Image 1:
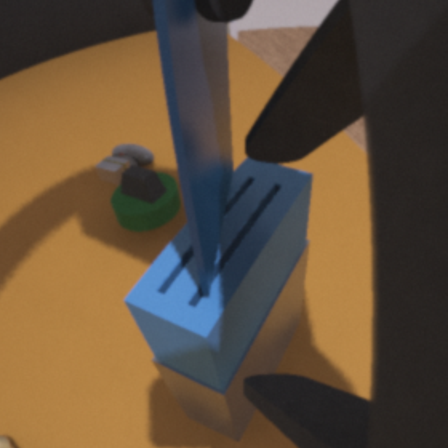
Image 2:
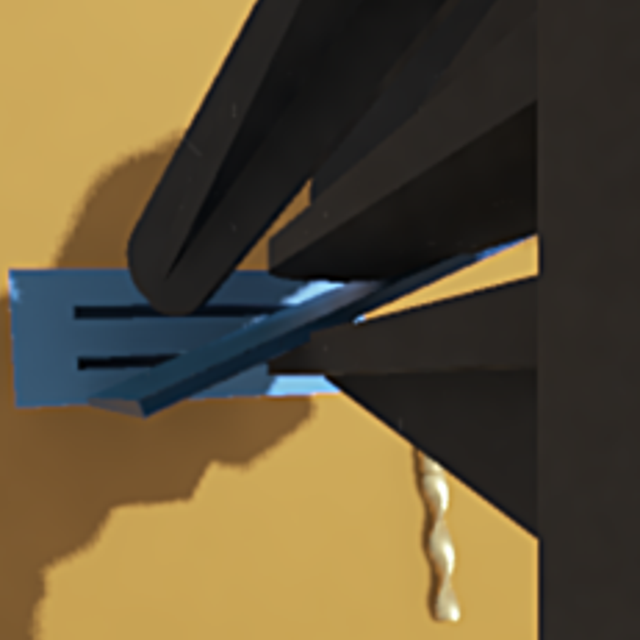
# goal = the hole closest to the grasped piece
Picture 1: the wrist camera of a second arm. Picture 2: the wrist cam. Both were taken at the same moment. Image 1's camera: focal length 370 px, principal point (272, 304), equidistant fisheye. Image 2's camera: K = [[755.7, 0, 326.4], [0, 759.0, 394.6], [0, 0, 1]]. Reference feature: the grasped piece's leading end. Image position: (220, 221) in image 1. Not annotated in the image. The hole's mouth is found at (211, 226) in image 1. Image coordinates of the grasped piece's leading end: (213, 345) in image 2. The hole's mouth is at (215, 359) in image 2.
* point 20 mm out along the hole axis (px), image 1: (204, 180)
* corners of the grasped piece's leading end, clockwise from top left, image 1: (228, 170), (233, 170), (210, 294), (203, 293)
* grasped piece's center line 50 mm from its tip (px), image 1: (207, 85)
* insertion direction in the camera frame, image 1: [-0.01, 0.57, 0.82]
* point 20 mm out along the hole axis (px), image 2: (235, 356)
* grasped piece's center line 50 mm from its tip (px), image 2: (274, 328)
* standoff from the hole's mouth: 2.4 mm
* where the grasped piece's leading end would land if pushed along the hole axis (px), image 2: (211, 346)
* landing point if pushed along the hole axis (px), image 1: (220, 226)
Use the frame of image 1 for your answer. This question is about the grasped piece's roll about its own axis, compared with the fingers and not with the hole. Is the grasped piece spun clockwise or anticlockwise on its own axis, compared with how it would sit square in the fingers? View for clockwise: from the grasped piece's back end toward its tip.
anticlockwise
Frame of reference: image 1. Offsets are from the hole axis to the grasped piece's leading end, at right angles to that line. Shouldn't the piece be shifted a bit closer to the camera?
No
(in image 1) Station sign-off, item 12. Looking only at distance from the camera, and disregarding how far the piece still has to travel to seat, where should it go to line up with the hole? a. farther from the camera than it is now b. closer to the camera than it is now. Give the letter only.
a
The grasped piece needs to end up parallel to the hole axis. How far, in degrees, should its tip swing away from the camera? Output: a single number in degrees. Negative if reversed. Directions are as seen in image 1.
-1
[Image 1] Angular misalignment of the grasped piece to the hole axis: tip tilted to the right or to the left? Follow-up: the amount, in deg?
left, 1°
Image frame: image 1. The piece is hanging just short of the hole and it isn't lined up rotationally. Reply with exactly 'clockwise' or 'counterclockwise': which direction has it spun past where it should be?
counterclockwise
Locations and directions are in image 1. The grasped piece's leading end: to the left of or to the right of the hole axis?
right
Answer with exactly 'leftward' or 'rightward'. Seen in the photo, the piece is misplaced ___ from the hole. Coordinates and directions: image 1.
rightward
